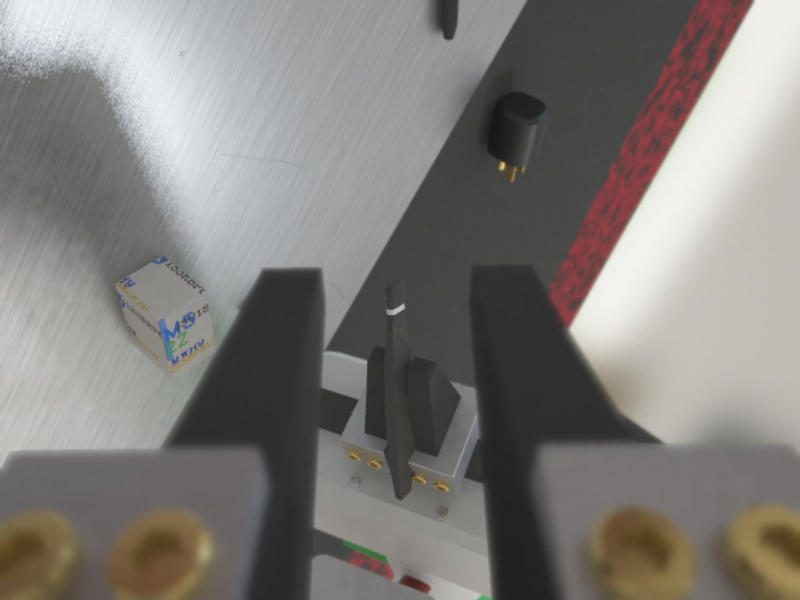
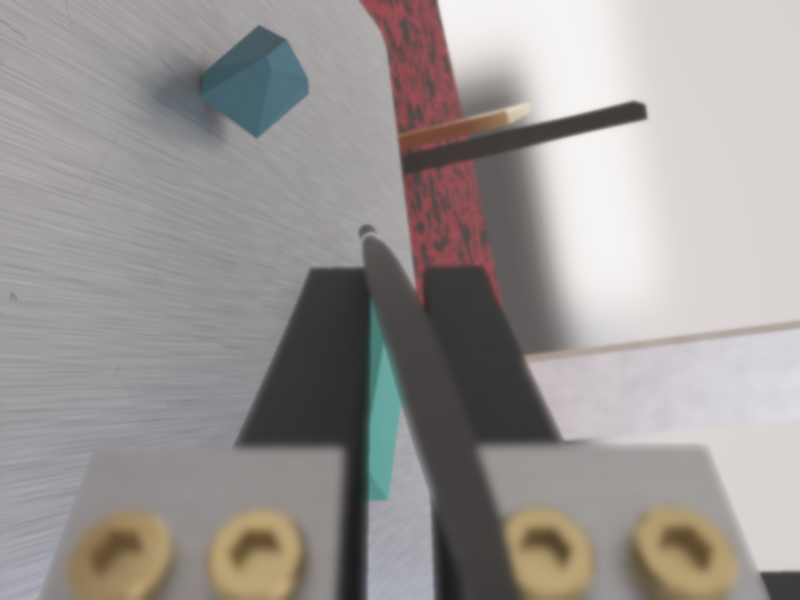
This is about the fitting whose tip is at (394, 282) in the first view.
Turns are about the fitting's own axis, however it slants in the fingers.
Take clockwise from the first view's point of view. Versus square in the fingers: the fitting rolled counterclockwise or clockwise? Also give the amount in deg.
Clockwise, 14°
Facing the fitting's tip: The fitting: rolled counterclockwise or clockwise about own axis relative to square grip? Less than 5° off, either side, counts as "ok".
Clockwise
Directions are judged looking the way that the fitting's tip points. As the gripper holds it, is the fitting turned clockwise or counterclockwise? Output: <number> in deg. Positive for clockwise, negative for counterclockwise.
-14
